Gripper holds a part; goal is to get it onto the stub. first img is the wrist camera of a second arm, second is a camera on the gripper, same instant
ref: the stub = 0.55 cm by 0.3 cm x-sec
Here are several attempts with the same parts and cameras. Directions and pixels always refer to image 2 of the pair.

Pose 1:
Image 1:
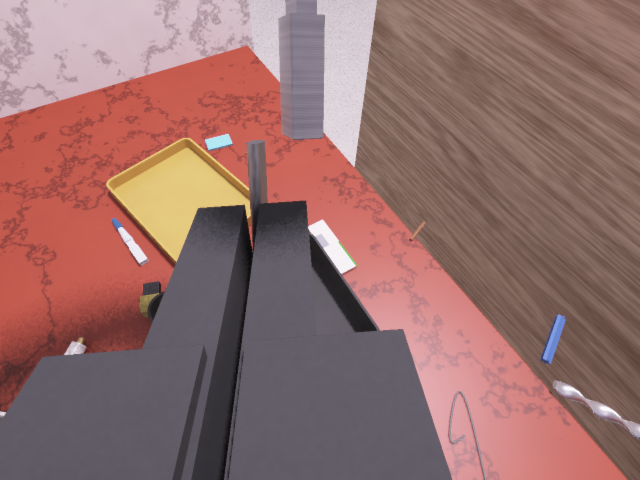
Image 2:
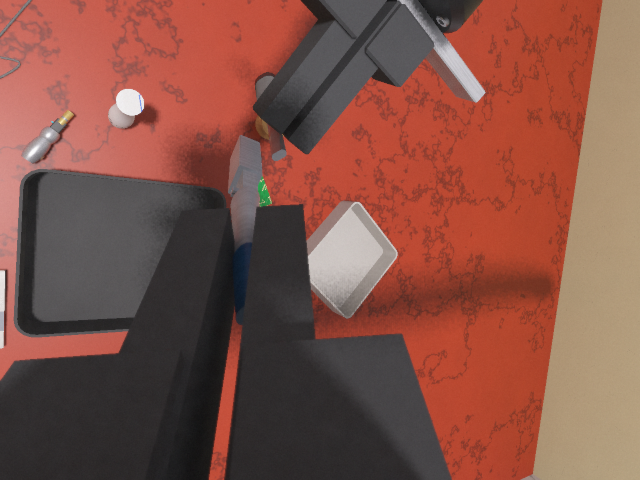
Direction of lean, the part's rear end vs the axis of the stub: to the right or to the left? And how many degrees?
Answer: 0°
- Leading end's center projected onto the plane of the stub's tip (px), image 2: [245, 150]

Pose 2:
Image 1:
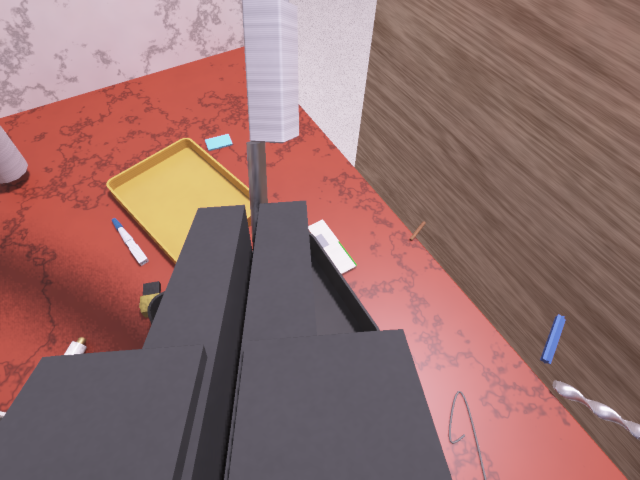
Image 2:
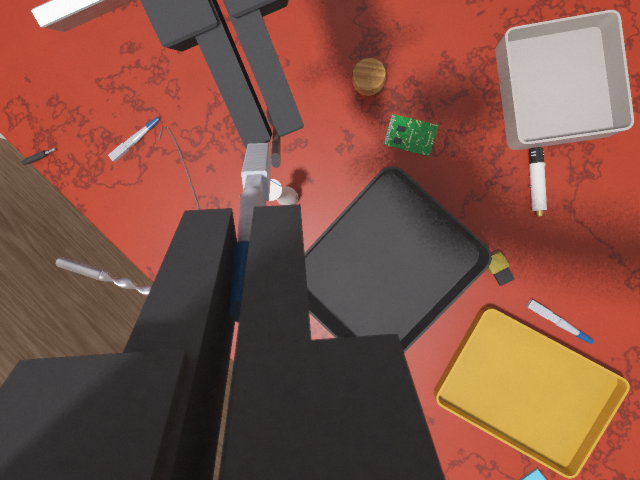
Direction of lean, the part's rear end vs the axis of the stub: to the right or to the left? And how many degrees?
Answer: 0°
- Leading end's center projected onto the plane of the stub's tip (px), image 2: [259, 155]

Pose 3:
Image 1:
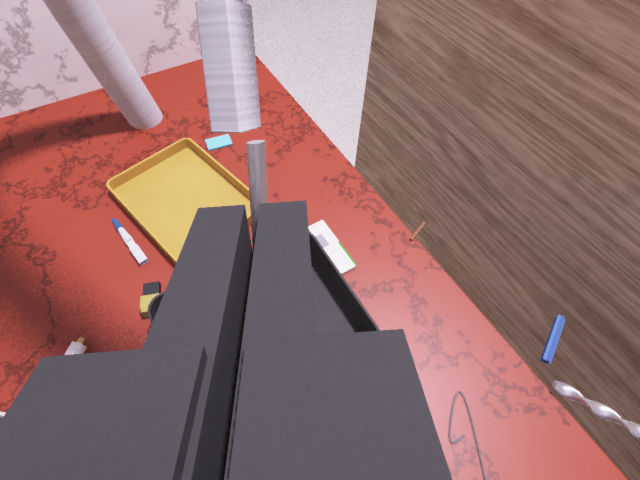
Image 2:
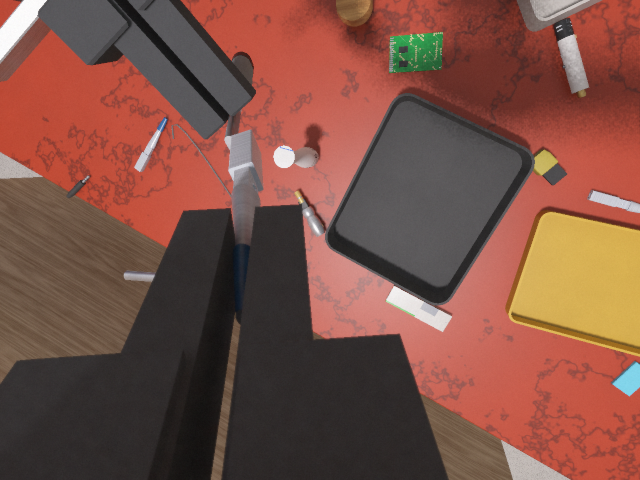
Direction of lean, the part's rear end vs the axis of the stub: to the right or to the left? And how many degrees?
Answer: 2° right
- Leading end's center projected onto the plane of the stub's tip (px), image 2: [246, 142]
